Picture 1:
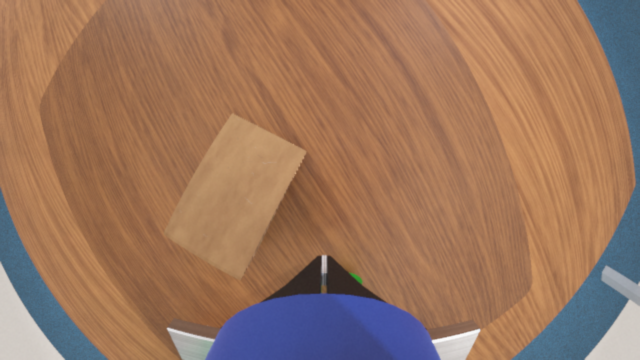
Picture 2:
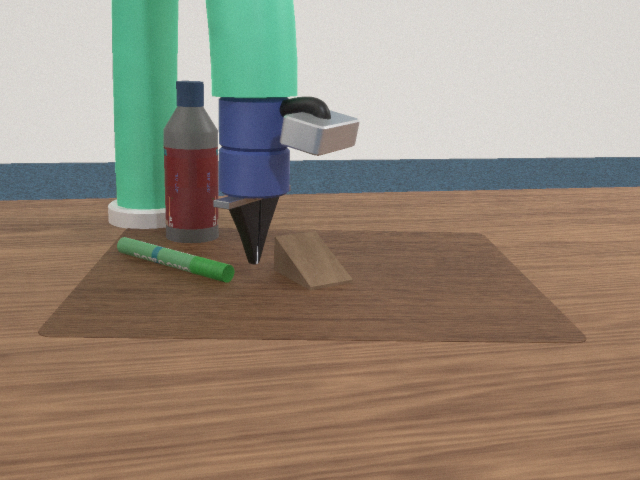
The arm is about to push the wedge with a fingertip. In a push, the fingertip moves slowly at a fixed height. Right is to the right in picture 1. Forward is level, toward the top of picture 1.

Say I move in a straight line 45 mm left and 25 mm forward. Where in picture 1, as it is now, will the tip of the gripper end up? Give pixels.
(232, 211)

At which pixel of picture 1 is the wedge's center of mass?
(230, 205)

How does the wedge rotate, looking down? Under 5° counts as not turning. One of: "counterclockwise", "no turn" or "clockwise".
no turn
